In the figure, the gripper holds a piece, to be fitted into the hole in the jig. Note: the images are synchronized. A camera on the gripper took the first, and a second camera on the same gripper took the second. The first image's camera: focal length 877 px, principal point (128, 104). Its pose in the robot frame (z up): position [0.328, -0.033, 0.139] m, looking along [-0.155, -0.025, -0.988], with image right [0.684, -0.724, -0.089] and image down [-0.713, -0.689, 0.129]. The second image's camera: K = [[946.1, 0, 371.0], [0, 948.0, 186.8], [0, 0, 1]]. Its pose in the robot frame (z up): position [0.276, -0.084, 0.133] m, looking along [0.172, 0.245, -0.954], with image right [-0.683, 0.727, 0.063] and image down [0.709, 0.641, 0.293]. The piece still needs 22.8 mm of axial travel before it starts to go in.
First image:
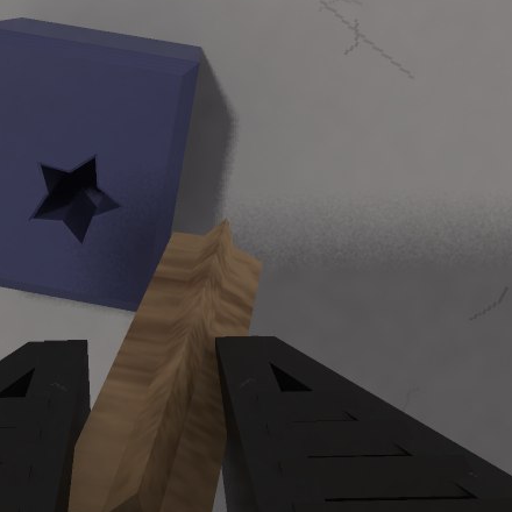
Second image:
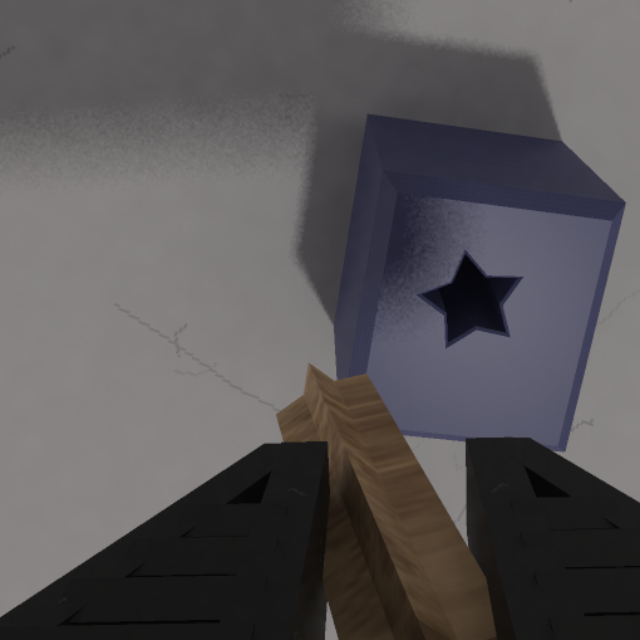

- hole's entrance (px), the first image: (73, 199)
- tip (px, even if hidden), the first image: (214, 257)
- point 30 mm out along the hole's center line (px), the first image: (25, 274)
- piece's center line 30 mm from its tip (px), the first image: (152, 446)
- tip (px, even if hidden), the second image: (326, 405)
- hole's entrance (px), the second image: (472, 301)
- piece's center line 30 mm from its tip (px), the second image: (402, 584)
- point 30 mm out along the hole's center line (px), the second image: (528, 442)
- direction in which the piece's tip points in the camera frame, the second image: [-0.21, -0.15, 0.97]
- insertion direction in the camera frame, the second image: [-0.06, -0.29, 0.95]
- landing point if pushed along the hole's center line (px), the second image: (323, 305)
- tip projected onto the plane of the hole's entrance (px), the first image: (212, 202)
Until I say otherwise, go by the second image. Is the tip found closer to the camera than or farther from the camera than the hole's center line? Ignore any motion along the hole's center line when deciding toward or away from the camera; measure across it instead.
closer
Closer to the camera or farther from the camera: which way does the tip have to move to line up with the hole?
farther
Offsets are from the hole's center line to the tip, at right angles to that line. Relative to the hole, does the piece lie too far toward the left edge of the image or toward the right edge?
It lies too far toward the left edge.
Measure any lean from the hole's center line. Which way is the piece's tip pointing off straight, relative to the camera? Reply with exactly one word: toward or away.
away
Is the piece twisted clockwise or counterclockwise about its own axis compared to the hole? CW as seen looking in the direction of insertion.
counterclockwise
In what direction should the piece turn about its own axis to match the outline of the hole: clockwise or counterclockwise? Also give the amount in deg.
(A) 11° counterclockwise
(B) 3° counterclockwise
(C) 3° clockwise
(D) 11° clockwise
D
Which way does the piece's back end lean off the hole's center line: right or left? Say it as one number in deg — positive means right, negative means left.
+10
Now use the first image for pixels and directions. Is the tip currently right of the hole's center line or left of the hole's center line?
right
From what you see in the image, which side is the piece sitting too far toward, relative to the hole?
The right
